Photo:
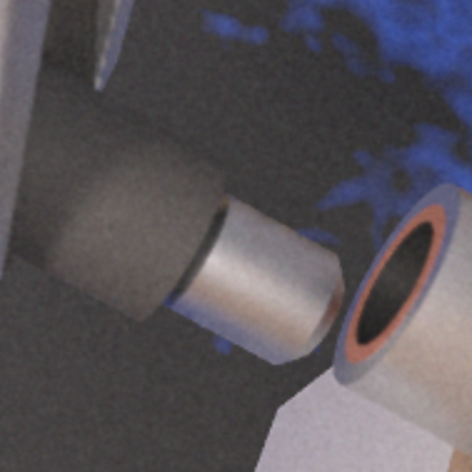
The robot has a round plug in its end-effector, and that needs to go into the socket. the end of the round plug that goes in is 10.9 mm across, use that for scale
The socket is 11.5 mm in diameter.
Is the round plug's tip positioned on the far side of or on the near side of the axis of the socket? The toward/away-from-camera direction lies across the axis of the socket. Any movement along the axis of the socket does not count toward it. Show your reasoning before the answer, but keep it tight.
Leading end at (319, 317), socket at (394, 283)
Gap along the axis ≈ 2.1 mm
Pushed straight in, it lands at (339, 328)
Its miss has a component of 25.0 px to the far side
Scale that way ≈ 3.18 px/mm
Offset = 25.0 / 3.18 = 7.9 mm
=> Far side

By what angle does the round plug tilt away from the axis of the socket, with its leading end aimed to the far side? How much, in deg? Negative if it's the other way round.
5

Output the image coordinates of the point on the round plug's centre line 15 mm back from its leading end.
(169, 234)

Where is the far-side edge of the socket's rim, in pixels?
(376, 275)

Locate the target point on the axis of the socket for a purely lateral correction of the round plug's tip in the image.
(371, 271)

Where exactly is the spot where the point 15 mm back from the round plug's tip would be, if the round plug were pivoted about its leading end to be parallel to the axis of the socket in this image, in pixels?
(167, 233)

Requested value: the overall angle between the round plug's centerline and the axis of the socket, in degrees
5

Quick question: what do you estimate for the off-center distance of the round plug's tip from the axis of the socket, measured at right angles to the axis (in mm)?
9.6
